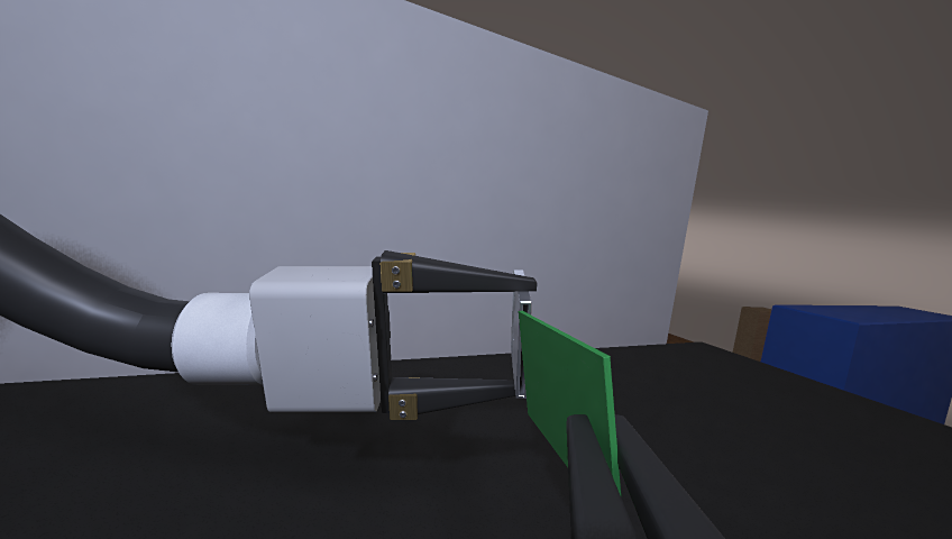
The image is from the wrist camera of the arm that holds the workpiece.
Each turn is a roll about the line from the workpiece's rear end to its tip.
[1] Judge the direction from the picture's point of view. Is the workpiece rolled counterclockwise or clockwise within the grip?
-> Counterclockwise
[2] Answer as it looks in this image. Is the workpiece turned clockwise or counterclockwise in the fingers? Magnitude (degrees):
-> 6° counterclockwise
